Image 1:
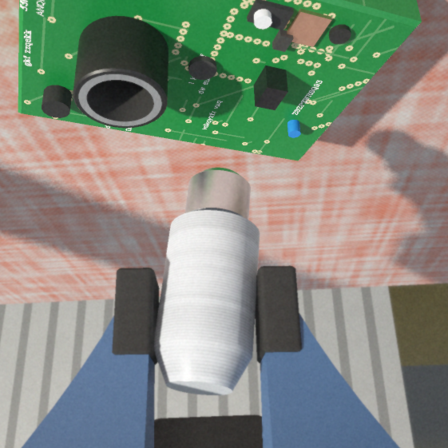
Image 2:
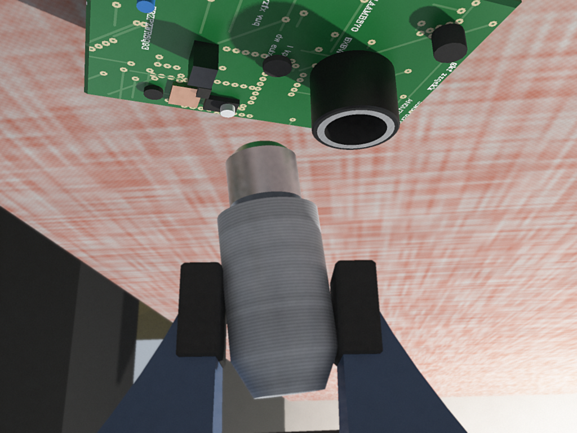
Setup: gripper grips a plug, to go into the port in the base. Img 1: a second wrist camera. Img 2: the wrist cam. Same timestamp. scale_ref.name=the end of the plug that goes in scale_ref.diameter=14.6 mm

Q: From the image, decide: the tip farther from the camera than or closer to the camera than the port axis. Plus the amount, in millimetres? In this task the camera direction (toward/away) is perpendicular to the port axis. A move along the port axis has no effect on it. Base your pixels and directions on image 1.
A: 12 mm farther
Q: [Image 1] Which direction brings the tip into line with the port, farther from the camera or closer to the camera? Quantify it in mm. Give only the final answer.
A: 12 mm closer
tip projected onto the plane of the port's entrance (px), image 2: [259, 100]
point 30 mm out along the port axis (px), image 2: [363, 251]
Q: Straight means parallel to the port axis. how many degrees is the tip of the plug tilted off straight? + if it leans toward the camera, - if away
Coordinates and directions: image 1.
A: -2°
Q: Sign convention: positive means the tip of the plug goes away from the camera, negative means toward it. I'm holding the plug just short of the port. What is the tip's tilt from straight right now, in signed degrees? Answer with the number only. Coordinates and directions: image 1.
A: 2
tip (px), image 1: [220, 179]
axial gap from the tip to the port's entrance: 12 mm
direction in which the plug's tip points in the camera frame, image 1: [0.09, -0.88, 0.46]
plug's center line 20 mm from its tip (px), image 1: [212, 256]
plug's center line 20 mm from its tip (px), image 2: [271, 244]
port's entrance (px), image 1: [120, 101]
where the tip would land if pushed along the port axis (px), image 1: [219, 135]
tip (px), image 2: [259, 151]
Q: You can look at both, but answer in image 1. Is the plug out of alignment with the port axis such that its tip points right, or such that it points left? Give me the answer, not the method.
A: right
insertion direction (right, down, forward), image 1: [-0.02, -0.91, 0.42]
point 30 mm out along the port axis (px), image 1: [112, 223]
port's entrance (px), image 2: [355, 130]
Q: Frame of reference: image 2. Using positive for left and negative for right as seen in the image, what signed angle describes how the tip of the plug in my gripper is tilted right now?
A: 6°
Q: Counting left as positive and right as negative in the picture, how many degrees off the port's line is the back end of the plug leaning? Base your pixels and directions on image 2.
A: -6°
